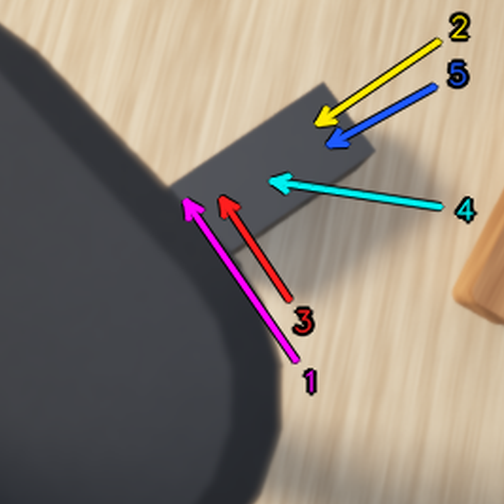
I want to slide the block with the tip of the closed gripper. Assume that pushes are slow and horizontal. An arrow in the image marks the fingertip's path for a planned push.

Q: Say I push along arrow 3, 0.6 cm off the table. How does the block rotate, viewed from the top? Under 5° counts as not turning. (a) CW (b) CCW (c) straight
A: a
